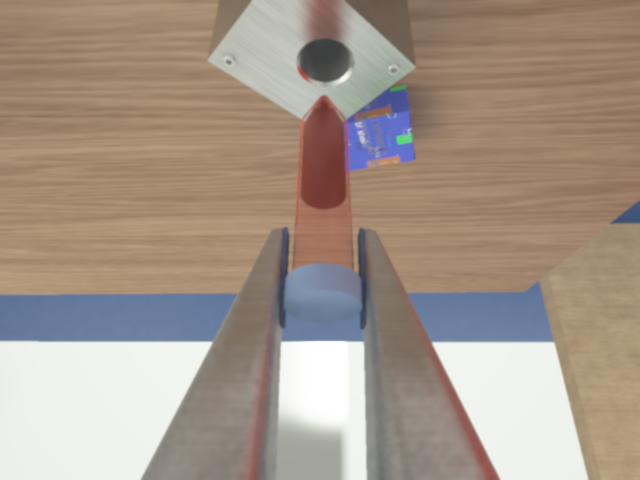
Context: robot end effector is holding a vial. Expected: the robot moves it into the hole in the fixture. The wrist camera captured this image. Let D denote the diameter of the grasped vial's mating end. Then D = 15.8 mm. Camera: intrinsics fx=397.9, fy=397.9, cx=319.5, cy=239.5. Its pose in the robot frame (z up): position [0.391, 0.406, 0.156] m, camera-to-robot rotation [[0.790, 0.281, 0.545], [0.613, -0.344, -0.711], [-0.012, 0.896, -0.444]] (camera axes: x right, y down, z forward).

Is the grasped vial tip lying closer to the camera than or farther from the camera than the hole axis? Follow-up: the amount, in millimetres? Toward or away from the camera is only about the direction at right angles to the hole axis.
Farther, 7.6 mm
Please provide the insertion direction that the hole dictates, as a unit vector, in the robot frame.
[0.00, 0.00, -1.00]
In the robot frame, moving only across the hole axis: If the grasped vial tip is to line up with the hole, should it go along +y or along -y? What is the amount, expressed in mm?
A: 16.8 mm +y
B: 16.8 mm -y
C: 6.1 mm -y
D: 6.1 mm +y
D
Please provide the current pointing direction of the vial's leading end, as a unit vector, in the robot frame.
[0.08, -0.10, -0.99]
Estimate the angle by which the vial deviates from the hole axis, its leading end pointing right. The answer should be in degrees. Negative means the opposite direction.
-0.2
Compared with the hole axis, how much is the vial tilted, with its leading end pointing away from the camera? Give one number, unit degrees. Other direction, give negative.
7.3
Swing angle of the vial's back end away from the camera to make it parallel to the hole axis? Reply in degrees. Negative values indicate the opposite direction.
7.3
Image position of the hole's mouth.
(325, 63)
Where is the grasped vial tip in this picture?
(324, 99)
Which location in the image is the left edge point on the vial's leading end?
(318, 99)
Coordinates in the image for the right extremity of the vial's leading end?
(329, 99)
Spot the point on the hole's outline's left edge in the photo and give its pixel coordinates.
(299, 63)
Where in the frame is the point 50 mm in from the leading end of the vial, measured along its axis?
(323, 212)
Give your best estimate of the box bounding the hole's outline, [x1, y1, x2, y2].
[299, 40, 350, 84]
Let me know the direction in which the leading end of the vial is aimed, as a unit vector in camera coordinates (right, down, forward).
[0.01, -0.83, 0.55]
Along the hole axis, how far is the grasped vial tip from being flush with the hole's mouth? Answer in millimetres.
8.9 mm
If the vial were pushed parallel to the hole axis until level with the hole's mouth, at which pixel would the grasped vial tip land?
(324, 81)
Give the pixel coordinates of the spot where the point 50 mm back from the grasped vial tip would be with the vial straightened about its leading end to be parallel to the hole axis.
(322, 225)
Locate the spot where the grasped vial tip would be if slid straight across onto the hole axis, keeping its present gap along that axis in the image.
(325, 82)
